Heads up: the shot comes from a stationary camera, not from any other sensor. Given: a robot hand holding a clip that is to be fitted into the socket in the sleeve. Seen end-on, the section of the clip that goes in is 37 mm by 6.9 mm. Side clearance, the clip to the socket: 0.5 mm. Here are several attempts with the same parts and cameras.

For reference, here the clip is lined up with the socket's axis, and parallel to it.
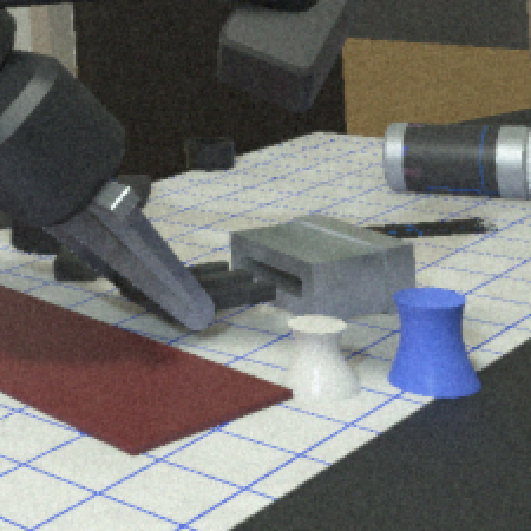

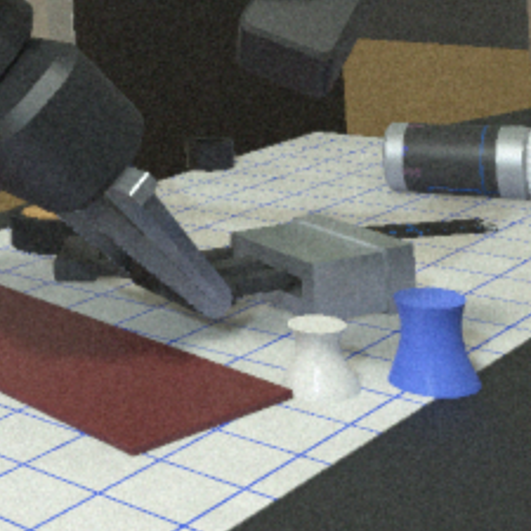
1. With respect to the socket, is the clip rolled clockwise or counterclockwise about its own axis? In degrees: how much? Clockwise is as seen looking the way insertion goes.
clockwise, 3 deg
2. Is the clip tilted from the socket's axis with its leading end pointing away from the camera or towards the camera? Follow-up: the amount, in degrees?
away, 7 deg
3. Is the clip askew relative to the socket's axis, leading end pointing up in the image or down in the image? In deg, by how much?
up, 2 deg
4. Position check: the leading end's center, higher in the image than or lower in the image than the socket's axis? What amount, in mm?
higher, 4 mm

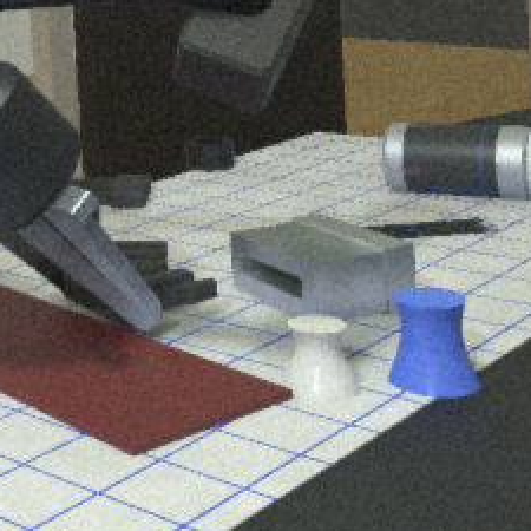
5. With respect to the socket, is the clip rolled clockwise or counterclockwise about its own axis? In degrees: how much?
0 deg
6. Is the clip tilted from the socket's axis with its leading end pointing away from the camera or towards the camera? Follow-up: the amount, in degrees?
away, 5 deg
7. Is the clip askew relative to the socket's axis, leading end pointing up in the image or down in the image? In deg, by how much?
up, 2 deg
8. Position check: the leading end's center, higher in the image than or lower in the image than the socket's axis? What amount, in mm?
higher, 4 mm

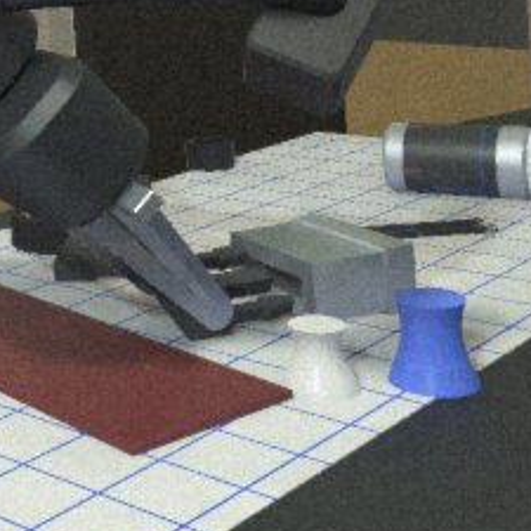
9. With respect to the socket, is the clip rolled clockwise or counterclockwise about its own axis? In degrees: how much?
clockwise, 23 deg
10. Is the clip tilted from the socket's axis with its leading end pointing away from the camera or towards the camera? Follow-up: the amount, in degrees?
0 deg
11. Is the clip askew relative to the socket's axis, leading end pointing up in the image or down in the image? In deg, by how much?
0 deg
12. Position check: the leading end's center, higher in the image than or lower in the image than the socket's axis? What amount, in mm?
lower, 1 mm

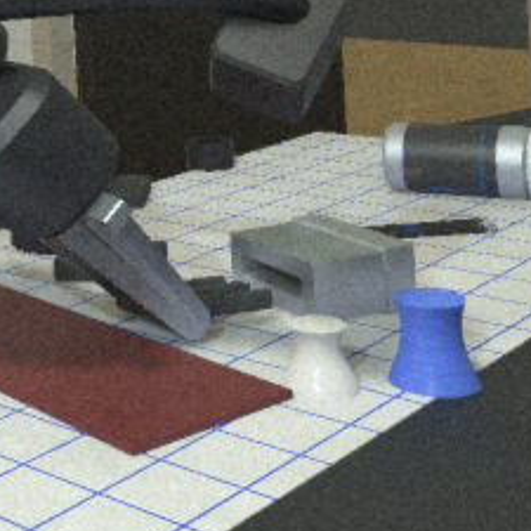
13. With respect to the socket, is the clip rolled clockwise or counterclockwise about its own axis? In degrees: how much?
counterclockwise, 5 deg
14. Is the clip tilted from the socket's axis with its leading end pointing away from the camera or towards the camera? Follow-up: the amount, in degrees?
away, 1 deg
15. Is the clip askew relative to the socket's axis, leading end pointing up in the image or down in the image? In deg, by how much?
down, 2 deg
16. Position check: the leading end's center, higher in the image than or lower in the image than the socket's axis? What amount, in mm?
lower, 4 mm

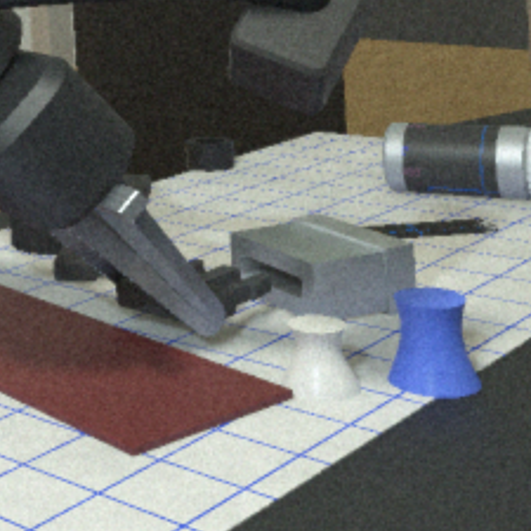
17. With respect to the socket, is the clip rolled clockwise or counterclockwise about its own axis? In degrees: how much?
0 deg
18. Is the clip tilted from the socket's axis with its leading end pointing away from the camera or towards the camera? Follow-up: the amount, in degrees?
away, 20 deg
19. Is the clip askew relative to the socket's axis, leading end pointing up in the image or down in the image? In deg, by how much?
up, 7 deg
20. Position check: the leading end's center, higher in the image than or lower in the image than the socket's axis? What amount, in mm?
higher, 3 mm

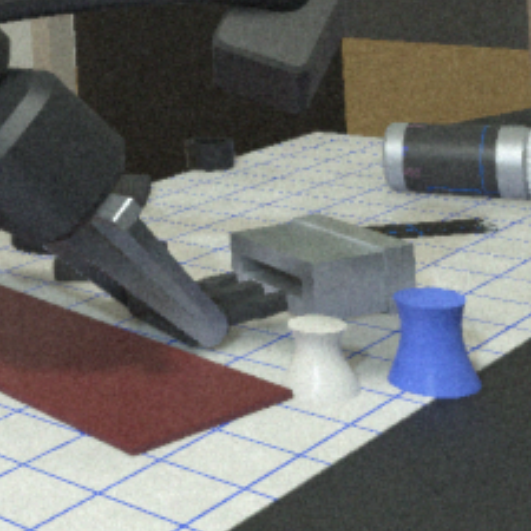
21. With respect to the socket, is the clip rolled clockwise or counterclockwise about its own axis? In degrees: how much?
counterclockwise, 1 deg
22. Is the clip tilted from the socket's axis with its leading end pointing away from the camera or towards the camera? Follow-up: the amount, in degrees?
0 deg
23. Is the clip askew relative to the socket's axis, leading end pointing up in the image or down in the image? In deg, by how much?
up, 4 deg
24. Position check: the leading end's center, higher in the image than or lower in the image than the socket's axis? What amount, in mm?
lower, 5 mm
